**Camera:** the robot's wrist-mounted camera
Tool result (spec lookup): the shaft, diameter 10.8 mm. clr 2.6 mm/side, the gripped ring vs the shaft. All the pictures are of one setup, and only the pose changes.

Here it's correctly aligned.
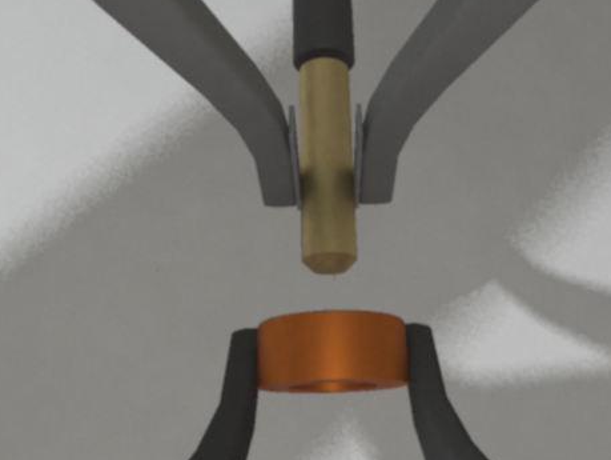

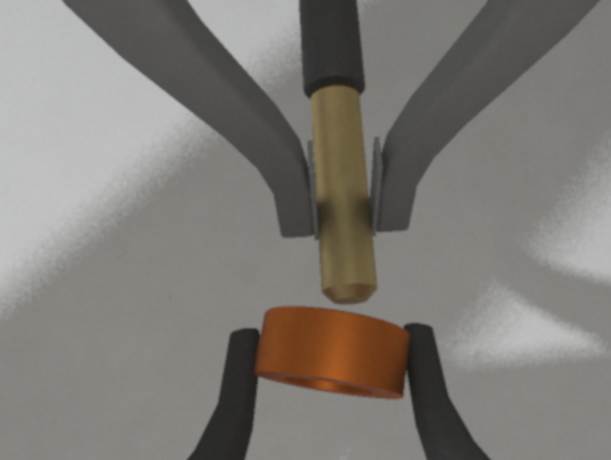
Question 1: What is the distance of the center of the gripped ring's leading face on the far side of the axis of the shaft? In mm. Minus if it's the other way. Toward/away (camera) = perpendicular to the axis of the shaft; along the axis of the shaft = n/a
-2.6
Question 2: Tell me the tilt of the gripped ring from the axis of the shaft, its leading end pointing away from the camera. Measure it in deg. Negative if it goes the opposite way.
0
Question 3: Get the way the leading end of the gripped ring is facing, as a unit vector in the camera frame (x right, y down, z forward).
[0.15, -0.90, 0.40]
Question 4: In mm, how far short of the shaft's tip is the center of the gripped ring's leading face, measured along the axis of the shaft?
4.7 mm

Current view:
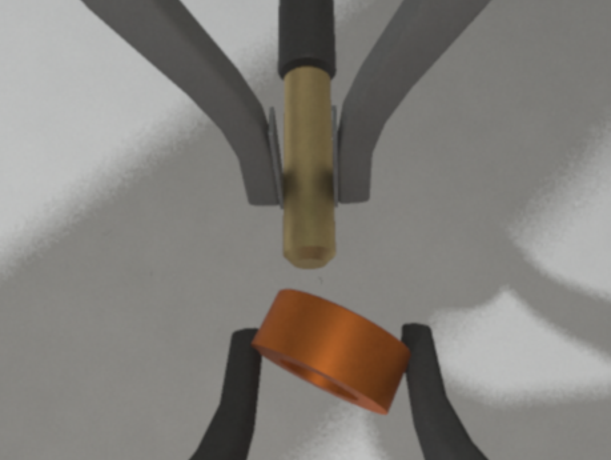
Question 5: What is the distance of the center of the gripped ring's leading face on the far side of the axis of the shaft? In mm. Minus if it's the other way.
-5.8
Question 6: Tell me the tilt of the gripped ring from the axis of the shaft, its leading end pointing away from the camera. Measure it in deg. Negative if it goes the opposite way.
-1
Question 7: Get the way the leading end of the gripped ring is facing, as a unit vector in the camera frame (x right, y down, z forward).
[0.43, -0.82, 0.39]
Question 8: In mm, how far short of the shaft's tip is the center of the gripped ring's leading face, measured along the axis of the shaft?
13.4 mm

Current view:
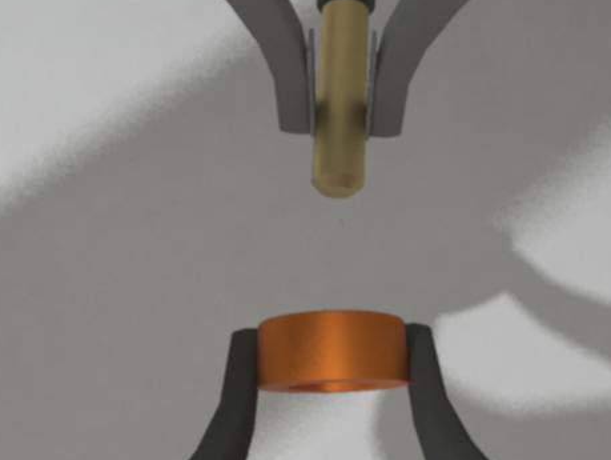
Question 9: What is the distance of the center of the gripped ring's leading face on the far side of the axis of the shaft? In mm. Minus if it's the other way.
-0.5
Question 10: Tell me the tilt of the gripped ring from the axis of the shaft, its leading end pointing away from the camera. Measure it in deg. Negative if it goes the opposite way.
0
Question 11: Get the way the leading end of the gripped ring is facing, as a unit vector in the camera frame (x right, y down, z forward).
[-0.03, -0.91, 0.40]
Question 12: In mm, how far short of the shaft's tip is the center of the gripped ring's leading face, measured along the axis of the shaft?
26.2 mm

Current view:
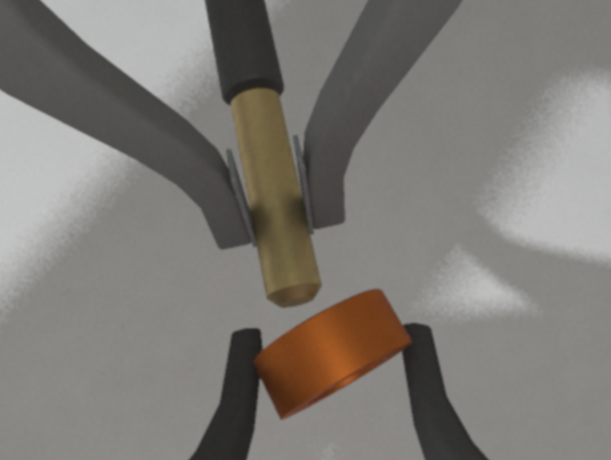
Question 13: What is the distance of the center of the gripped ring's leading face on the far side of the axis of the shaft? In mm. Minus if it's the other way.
-1.7
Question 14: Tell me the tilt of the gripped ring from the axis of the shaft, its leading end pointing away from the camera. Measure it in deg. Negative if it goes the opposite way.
-1
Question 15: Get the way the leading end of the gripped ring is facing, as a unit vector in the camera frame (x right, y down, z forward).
[-0.48, -0.81, 0.34]
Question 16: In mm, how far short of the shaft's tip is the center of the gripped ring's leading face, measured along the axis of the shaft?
5.5 mm

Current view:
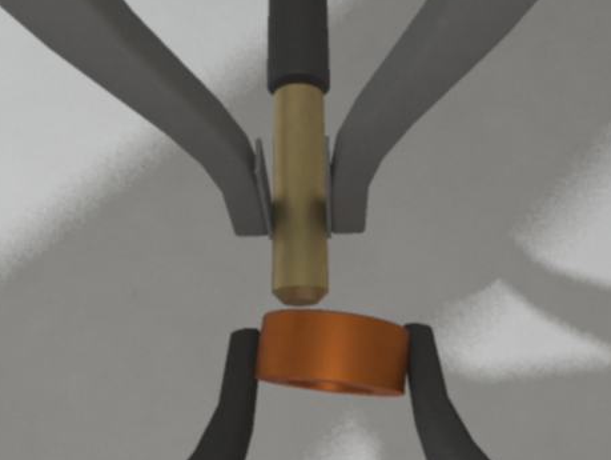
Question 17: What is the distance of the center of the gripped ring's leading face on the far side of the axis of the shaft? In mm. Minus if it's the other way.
-0.6
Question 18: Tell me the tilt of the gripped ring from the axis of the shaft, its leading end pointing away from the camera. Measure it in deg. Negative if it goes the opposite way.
-1
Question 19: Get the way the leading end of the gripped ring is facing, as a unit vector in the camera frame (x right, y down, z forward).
[0.11, -0.91, 0.39]
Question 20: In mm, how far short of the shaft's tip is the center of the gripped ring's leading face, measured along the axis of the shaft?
4.3 mm

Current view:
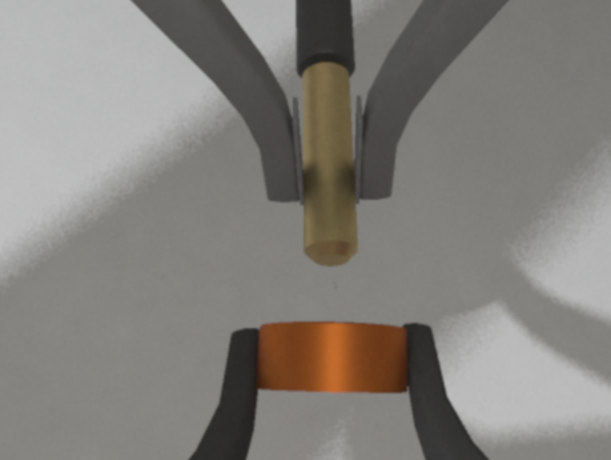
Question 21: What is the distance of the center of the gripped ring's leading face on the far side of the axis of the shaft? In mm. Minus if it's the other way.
-1.8
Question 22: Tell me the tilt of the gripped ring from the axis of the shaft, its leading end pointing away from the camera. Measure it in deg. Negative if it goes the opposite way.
-10
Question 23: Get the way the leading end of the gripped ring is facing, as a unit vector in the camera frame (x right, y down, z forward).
[0.02, -0.95, 0.31]
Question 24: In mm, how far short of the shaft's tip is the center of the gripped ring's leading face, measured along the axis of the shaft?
13.6 mm
